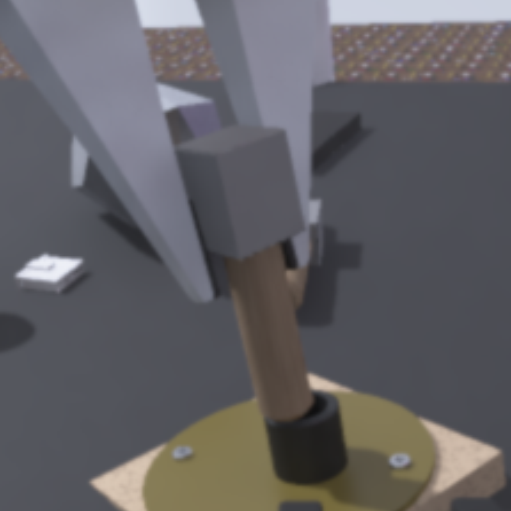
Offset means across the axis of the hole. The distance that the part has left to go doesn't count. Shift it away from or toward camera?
Away
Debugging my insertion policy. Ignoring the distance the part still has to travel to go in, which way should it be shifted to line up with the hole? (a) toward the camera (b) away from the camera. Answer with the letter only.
b
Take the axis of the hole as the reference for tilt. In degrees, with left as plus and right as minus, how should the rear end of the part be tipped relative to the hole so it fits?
-2.2°
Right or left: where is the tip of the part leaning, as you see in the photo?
right
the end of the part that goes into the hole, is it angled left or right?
right
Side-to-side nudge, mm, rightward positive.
3.2 mm
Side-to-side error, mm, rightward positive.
-3.2 mm
